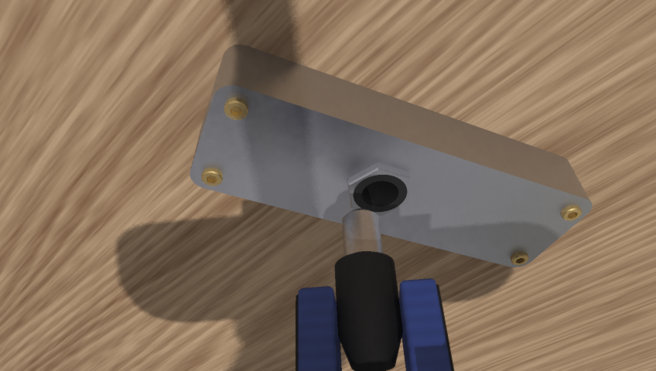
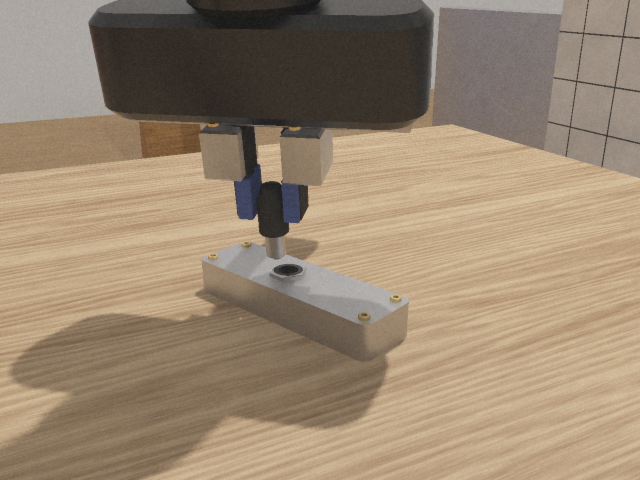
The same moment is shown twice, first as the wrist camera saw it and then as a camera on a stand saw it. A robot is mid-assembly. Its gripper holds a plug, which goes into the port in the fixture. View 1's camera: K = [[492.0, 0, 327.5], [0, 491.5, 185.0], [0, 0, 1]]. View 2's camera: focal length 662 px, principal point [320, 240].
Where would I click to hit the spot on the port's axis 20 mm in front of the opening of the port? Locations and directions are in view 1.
[389, 256]

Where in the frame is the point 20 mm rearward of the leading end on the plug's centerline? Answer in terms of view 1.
[366, 289]

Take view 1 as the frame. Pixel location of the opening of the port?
[380, 193]

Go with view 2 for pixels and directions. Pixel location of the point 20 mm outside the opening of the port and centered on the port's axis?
[287, 230]

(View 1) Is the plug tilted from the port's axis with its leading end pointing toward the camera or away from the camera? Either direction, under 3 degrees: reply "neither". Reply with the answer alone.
toward

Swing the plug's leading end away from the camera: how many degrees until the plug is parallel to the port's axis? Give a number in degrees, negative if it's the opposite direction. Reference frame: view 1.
9

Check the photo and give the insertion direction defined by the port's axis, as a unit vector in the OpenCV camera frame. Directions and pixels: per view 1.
[-0.03, -0.71, 0.71]

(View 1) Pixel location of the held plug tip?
[360, 215]

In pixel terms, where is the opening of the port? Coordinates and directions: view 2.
[288, 269]

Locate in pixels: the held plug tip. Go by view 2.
[276, 256]

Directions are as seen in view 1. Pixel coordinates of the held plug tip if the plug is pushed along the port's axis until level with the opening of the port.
[358, 196]

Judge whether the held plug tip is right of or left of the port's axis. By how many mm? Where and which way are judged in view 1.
6 mm left

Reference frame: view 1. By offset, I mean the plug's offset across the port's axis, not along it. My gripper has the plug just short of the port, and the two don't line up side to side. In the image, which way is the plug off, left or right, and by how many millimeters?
Left, 6 mm

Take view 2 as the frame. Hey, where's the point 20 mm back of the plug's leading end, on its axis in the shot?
[273, 219]

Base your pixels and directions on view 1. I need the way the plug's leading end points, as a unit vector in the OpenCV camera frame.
[-0.04, -0.81, 0.59]

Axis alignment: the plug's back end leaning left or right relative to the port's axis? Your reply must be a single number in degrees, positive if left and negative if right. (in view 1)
1

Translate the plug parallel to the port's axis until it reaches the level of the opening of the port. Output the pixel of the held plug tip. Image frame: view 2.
[276, 268]

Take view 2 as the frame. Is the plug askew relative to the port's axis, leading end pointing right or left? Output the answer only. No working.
right

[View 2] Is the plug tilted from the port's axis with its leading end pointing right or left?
right

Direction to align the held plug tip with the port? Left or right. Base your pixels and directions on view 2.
right

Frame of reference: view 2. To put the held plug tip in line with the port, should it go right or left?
right
